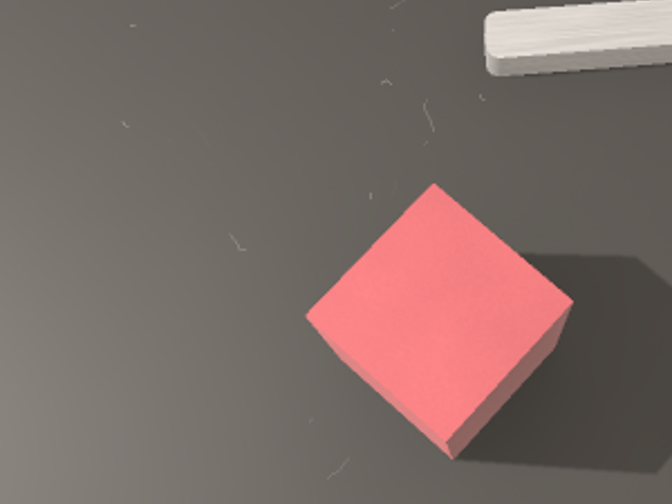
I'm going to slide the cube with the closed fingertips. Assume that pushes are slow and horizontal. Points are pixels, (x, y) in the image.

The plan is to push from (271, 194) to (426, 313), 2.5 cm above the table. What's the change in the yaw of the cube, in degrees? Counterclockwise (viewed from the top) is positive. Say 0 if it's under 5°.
0
